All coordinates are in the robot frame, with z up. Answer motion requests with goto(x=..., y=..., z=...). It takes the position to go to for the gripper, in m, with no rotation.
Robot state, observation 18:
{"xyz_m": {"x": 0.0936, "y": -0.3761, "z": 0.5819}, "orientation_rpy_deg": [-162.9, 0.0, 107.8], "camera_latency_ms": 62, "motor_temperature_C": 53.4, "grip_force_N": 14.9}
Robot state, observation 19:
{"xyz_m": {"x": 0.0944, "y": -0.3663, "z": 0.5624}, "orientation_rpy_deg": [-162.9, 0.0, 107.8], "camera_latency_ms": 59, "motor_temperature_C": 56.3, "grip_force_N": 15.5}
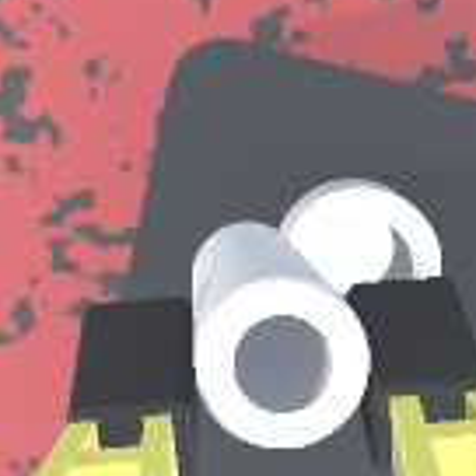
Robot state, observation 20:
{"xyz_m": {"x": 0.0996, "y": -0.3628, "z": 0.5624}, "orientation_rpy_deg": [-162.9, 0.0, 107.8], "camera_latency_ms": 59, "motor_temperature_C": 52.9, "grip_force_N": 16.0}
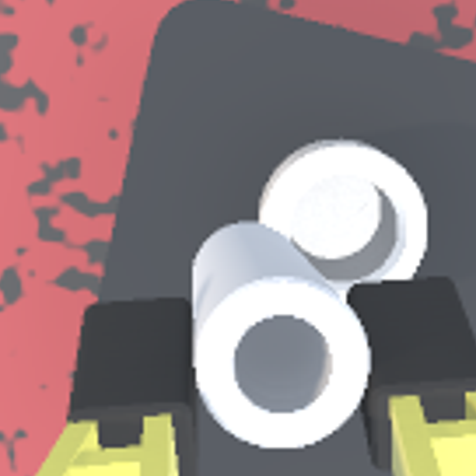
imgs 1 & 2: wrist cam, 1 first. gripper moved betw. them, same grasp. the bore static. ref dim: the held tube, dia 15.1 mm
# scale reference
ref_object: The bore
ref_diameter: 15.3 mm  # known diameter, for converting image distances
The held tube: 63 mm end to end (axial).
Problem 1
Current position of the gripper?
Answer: {"x": 0.0996, "y": -0.3628, "z": 0.5624}
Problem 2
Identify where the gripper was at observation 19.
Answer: {"x": 0.0944, "y": -0.3663, "z": 0.5624}
